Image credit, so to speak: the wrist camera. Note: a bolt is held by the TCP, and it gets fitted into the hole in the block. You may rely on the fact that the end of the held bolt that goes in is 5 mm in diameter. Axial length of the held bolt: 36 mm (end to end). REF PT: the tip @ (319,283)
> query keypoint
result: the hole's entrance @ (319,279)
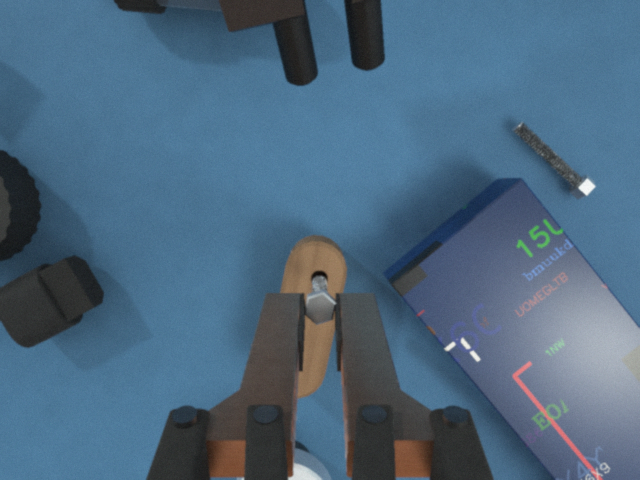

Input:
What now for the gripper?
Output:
It's lined up and straight, so push it straight in.
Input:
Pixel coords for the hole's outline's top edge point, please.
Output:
(319,270)
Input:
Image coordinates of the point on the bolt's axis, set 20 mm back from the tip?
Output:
(319,295)
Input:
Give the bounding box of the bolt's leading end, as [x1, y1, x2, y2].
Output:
[312, 275, 326, 290]
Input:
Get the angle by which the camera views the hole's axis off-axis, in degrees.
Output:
10
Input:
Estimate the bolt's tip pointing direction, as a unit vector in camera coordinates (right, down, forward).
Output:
[-0.01, -0.11, 0.99]
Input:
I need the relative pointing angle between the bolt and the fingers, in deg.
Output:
19
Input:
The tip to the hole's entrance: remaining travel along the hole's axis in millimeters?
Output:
Unclear when looking along the axis: probably 0 to 17 mm. A look from the side would settle it.
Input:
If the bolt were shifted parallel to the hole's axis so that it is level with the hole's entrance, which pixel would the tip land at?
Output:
(319,277)
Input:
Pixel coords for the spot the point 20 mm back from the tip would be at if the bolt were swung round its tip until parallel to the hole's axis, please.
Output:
(319,295)
